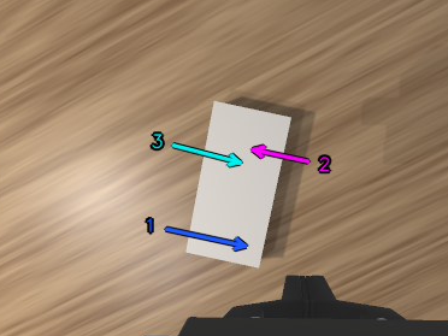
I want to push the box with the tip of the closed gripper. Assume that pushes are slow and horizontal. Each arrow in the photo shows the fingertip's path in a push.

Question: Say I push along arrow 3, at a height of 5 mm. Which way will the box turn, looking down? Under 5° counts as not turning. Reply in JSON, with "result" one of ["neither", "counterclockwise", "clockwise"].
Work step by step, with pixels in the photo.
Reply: The push goes from [173, 145] to [239, 162].
In the photo, it goes mostly right.
The center of mass is at [239, 185].
The push's line passes above the center of mass.
Pushing right, above the center of mass, turns it clockwise.
Answer: {"result": "clockwise"}
